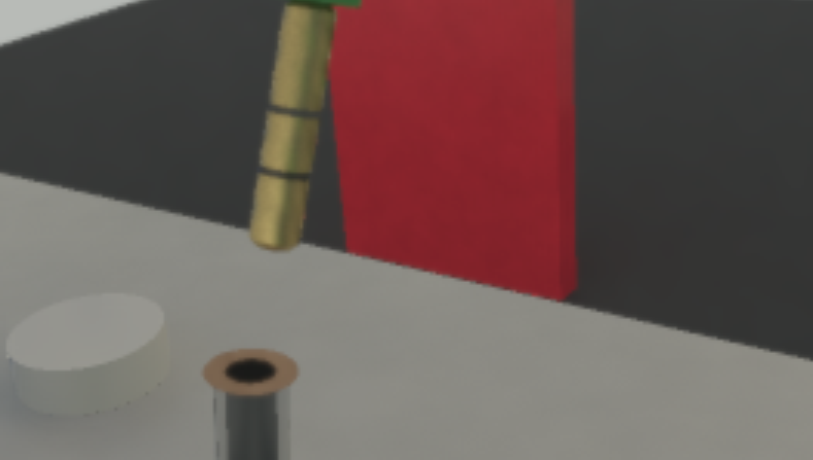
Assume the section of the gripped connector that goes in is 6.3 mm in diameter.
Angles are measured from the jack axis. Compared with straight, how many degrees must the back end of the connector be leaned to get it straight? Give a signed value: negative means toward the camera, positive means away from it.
-11°
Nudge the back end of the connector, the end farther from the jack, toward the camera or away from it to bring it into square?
Toward the camera
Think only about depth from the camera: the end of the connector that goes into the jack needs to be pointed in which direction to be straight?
Away from the camera
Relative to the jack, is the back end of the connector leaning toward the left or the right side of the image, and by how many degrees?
Toward the right side, 10 degrees
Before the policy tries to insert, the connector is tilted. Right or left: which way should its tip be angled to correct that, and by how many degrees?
Right, 10 degrees
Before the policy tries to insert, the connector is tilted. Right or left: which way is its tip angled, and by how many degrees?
Left, 10 degrees
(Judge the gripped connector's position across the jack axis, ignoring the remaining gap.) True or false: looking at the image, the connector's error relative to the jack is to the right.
True
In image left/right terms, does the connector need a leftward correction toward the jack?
Yes
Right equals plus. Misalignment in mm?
3.1 mm
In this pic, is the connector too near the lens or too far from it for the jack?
Too near
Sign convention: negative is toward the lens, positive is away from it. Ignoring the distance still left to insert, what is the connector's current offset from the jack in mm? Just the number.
-2.7
